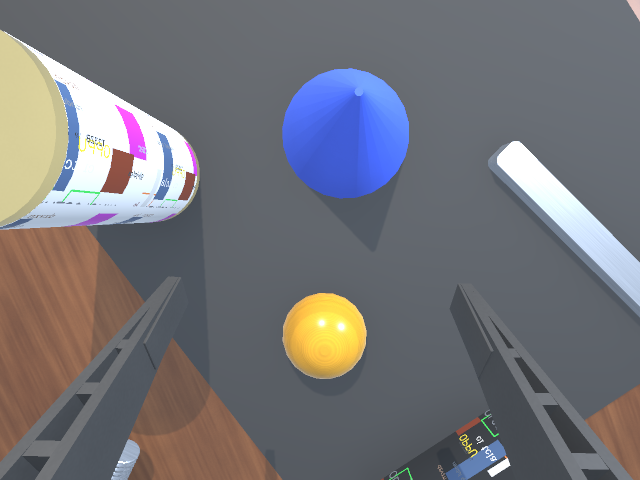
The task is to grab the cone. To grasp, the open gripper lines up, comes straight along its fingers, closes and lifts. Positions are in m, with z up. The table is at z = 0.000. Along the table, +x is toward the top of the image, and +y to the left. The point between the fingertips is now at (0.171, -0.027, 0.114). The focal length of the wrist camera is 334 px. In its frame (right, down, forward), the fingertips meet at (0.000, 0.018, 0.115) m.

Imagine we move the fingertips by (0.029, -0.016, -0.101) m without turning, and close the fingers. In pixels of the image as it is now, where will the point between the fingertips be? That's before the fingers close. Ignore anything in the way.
(344, 211)

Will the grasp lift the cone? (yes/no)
no

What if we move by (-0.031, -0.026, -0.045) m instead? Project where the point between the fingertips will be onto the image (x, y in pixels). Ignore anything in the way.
(372, 335)

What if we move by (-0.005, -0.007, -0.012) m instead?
(338, 298)
